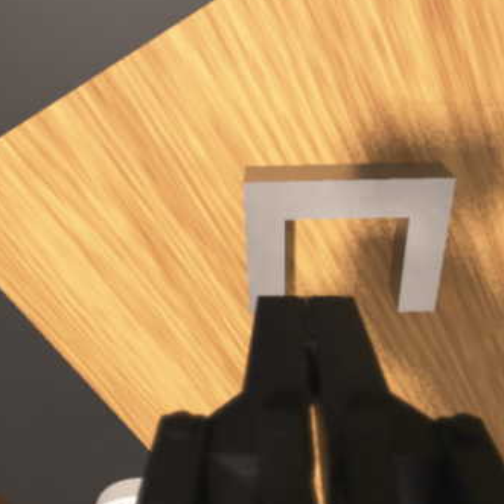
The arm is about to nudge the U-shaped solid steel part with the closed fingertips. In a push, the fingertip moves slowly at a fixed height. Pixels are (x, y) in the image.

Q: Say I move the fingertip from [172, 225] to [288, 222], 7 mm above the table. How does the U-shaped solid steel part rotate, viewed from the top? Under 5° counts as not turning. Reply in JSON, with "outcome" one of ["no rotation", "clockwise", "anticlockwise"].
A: {"outcome": "no rotation"}
